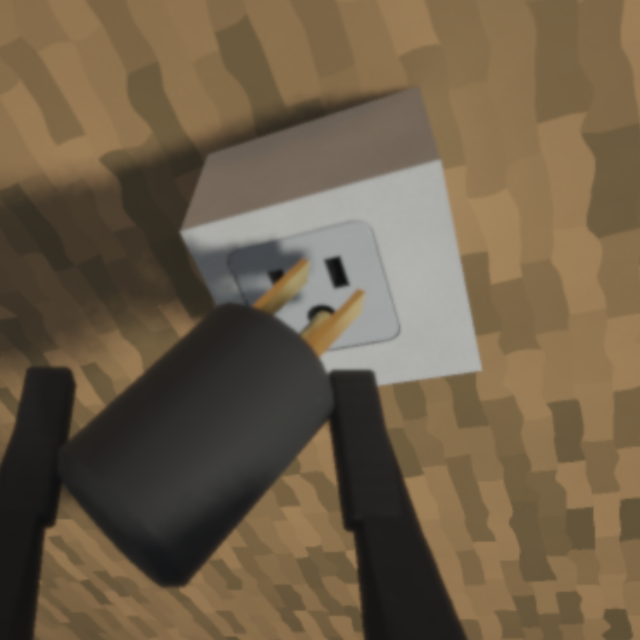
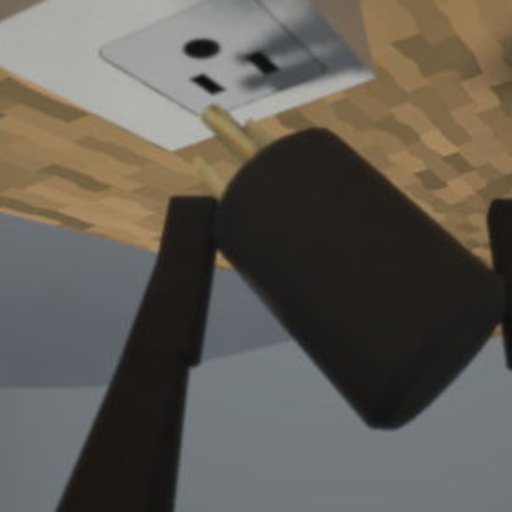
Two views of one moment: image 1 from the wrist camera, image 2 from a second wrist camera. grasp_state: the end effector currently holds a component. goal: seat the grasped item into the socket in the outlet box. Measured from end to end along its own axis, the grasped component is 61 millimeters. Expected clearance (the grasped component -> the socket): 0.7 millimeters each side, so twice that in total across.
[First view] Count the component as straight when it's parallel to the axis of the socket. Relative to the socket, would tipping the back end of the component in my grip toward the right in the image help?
Yes
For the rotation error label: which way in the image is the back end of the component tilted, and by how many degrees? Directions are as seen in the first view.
Left, 34°
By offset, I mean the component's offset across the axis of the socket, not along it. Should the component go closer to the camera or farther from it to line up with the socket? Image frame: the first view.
Farther
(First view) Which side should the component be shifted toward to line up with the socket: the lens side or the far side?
the far side
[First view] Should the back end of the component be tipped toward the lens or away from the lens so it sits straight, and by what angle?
Toward the lens, 9°
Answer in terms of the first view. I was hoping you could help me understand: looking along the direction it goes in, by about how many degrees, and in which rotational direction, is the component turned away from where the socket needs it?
23° clockwise
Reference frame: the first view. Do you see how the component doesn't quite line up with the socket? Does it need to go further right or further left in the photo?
It needs to go further left.
